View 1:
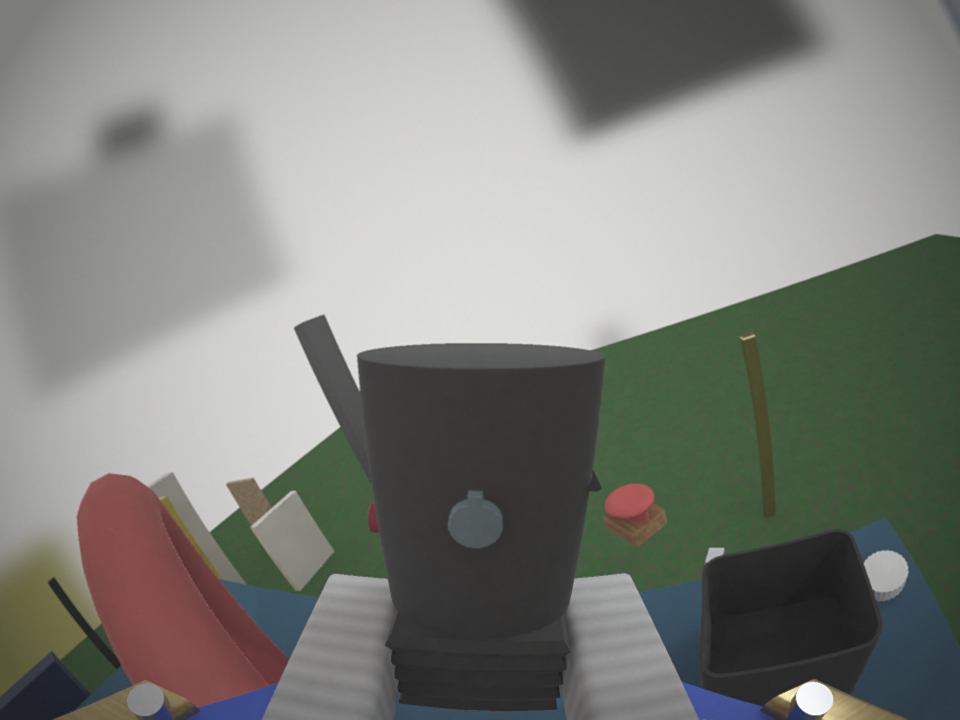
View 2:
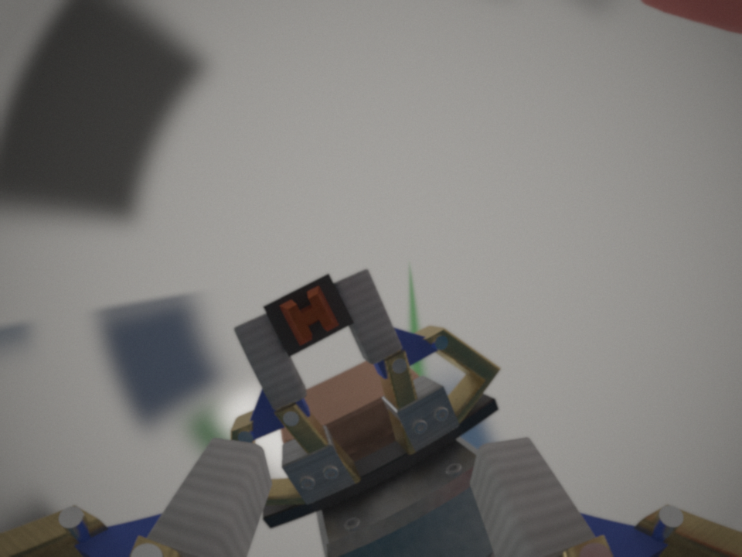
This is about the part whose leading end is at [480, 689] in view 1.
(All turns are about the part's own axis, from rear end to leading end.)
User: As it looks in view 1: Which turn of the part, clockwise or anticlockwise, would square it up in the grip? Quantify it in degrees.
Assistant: Anticlockwise, 2.9°
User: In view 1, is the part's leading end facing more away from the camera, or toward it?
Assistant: Away
